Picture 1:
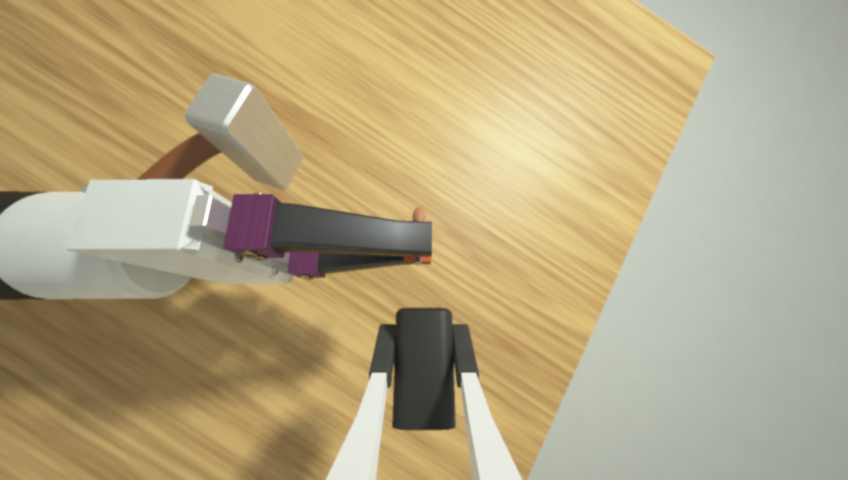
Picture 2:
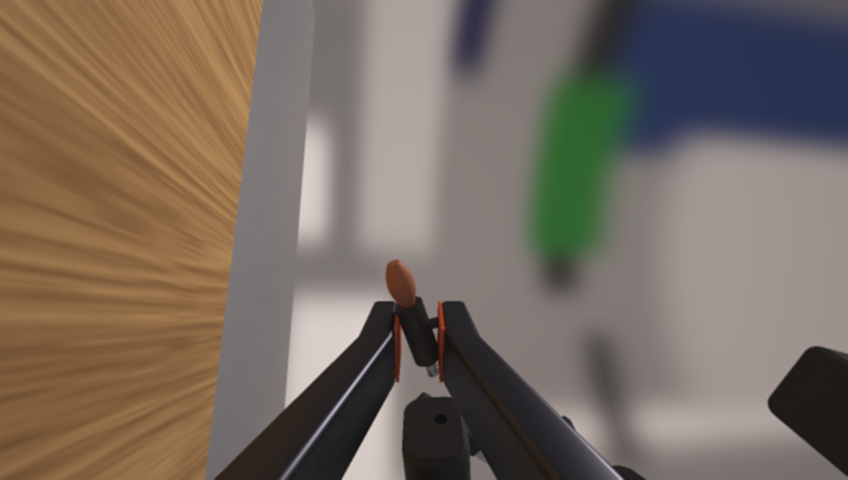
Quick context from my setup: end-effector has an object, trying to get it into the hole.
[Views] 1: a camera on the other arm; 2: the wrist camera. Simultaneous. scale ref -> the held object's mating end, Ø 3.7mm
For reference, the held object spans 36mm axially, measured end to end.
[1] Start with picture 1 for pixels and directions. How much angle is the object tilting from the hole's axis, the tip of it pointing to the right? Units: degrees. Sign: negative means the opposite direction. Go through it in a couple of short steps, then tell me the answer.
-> Tip at [417, 263]
30 mm back along its center line: [418, 216]
If it were straight, that would be at [418, 209]
The difference has a component of 0.6 px to the right
At about 1.82 px/mm, that's 0.6 / 1.82 = 0.3 mm
Its tail end leans asin(0.3 / 30) = 1° that way, so its tip points to the left
=> -1
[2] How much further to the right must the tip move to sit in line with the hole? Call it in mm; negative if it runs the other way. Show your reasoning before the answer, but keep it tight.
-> Tip at [417, 263], hole at [428, 309]
Gap along the axis ≈ 22.7 mm
Pushed straight in, it lands at [417, 309]
Its miss has a component of 10.7 px to the left
Scale that way ≈ 2.12 px/mm
Offset = 10.7 / 2.12 = 5.0 mm
=> 5.0
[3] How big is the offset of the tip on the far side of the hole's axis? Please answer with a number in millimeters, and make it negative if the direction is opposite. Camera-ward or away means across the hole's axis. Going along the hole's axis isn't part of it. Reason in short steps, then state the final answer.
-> Picture 1: tip at [417, 263], hole at [428, 309]
Picture 2: tip at [433, 372], hole at [440, 419]
Let g be the gap along the axis, d the offset away from picture 1's camera, and s the offset to the right in picture 1
s ≈ -5.1 mm
In picture 1 it looks 22.4 mm out along the axis: 0.99 g - 0.13 d = 22.4
In picture 2 it looks -1.2 mm across the axis (right is positive): -1.0 d - 0.01 s = -1.2
Solving: g = 22.8 mm, d = 1.3 mm
=> 1.3
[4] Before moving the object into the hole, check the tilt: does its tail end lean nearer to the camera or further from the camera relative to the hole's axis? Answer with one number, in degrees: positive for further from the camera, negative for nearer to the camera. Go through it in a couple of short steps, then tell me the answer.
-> Tip at [417, 263]
30 mm back along its center line: [418, 216]
If it were straight, that would be at [418, 209]
The difference has a component of 5.5 px further from the camera
At about 0.8 px/mm, that's 5.5 / 0.8 = 6.9 mm
Its tail end leans asin(6.9 / 30) = 13° that way, so its tip points nearer to the camera
=> 13
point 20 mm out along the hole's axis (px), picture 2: [437, 368]
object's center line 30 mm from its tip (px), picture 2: [400, 283]
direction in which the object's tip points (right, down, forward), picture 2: [0.30, 0.90, 0.30]
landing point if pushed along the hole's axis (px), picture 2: [437, 432]
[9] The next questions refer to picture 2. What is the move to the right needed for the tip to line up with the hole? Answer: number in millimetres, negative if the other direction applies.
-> 1.2
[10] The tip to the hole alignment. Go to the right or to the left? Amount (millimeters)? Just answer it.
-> right, 1.2 mm
